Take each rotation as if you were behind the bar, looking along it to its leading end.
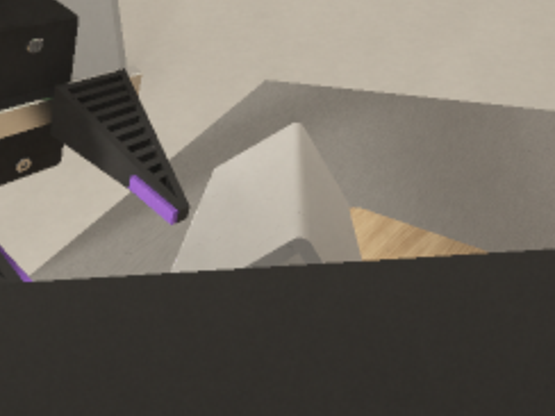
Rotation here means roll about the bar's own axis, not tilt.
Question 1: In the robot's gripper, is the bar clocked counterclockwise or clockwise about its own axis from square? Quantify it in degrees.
counterclockwise, 27°

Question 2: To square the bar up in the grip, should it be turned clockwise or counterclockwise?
clockwise
